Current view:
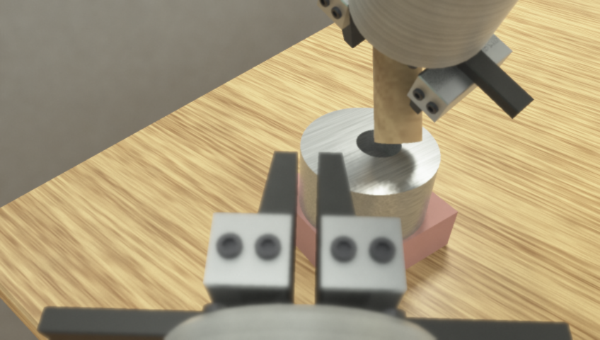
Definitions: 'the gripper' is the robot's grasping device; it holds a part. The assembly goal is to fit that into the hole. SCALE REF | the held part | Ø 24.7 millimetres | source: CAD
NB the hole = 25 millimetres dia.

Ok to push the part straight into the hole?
No. Swing the part's rear end 11° to the right and 30° nearer to the camera, pivoting on its tip. Shift the part 10 mm to the left and 8 mm further from the camera. Then guide it straight in.
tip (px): [398, 140]
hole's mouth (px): [378, 143]
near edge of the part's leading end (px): [395, 143]
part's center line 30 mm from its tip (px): [397, 82]
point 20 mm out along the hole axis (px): [383, 112]
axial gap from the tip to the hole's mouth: 9 mm
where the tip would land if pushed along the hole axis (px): [395, 154]
